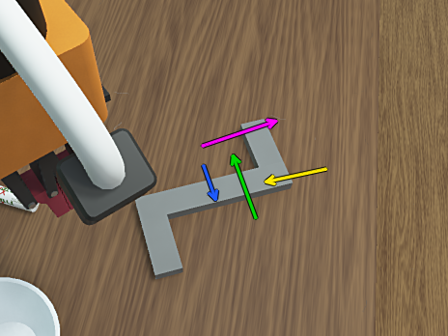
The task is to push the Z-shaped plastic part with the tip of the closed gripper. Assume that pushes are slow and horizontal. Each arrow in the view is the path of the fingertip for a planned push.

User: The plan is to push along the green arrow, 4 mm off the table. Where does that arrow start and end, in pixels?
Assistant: From [255, 217] to [233, 156]

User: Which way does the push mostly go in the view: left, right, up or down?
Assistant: up

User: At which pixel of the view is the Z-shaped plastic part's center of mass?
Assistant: [213, 193]

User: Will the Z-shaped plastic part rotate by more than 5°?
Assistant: Yes
